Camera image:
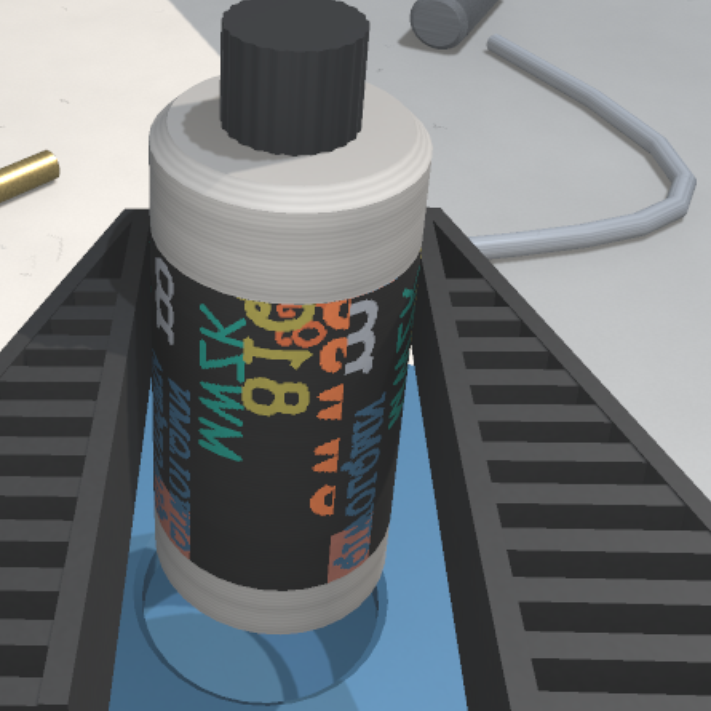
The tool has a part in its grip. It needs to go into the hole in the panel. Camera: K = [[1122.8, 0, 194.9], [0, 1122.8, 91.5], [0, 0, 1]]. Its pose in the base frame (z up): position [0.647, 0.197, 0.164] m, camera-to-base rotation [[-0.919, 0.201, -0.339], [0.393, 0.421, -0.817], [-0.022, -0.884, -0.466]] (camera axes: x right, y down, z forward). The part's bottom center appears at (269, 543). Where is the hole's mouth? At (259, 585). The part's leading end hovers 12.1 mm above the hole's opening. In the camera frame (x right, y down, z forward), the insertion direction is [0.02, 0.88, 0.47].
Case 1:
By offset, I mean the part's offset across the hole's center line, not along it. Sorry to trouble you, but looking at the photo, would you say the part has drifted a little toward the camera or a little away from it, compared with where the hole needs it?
toward
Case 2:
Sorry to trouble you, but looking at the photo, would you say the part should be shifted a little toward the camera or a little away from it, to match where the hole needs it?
away
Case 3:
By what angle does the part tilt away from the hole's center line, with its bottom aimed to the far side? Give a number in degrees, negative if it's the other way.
-1
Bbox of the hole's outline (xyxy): [142, 493, 378, 696]
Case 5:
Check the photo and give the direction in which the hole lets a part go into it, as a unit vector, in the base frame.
[0.00, 0.00, -1.00]
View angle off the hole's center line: 38°
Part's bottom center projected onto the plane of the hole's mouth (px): (268, 602)
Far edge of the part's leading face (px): (270, 468)
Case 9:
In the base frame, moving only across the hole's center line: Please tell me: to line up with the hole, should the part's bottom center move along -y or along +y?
-y
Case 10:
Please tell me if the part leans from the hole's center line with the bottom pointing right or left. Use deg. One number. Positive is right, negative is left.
-1
